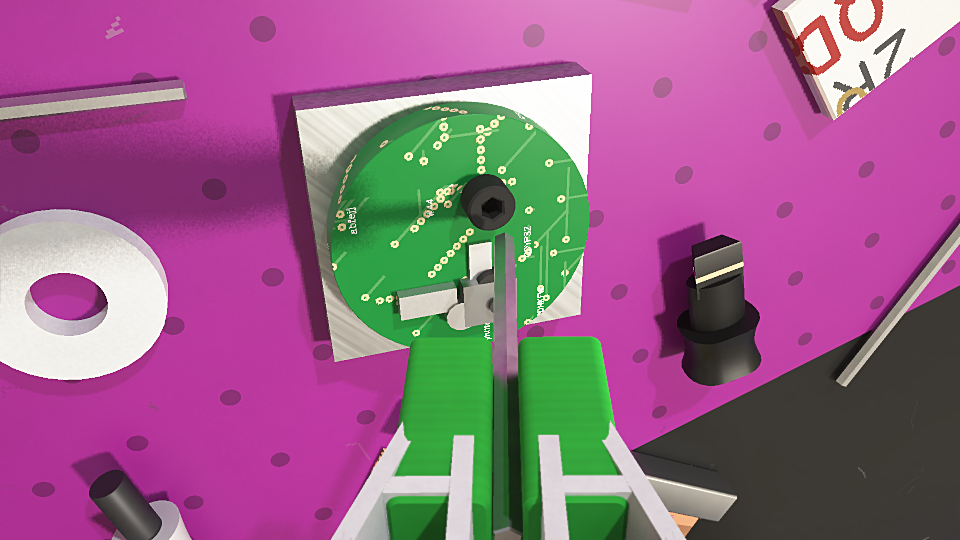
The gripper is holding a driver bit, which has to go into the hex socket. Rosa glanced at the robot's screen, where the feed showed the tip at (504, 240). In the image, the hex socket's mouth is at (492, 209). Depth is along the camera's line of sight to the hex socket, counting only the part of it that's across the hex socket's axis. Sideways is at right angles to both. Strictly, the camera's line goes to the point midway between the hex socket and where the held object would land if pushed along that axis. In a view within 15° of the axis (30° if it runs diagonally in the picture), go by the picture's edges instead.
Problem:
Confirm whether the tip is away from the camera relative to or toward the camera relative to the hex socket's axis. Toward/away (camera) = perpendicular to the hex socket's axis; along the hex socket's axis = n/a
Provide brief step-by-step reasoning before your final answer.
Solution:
Tip at (504, 240), hex socket at (492, 209)
Gap along the axis ≈ 6.4 mm
Pushed straight in, it lands at (492, 223)
Its miss has a component of 12.0 px away from the camera
Scale that way ≈ 4.83 px/mm
Offset = 12.0 / 4.83 = 2.5 mm
=> away
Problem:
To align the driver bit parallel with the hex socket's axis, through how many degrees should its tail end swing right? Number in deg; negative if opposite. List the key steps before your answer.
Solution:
Tip at (504, 240)
50 mm back along its center line: (506, 456)
If it were straight, that would be at (631, 440)
The difference has a component of 112.7 px left
At about 8.49 px/mm, that's 112.7 / 8.49 = 13.3 mm
Its tail end leans asin(13.3 / 50) = 15° that way, so its tip points right
=> +15
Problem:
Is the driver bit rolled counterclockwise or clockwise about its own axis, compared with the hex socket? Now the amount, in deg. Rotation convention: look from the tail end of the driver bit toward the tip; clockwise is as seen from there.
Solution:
clockwise, 6 degrees
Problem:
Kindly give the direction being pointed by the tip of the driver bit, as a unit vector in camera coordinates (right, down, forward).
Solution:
[0.02, -0.53, 0.84]
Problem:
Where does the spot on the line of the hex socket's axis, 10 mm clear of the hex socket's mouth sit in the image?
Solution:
(510, 236)
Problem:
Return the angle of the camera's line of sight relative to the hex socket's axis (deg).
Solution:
32 degrees
